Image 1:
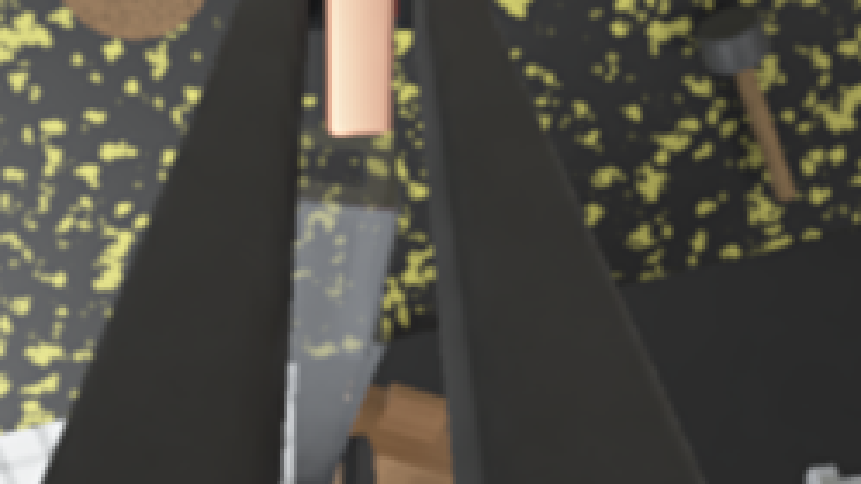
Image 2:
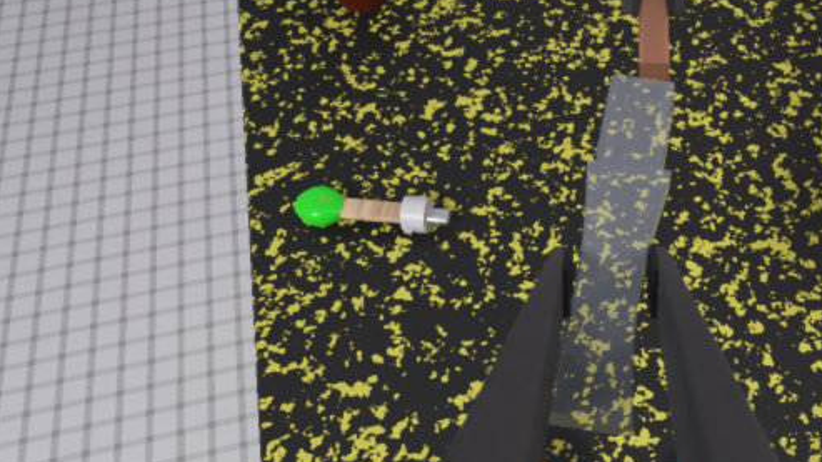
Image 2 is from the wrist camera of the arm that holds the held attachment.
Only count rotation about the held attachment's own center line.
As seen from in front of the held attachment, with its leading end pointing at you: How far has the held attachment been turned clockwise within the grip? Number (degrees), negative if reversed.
0
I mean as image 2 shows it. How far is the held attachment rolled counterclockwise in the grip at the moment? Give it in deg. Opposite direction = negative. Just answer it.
0
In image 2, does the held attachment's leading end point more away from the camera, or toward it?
Away
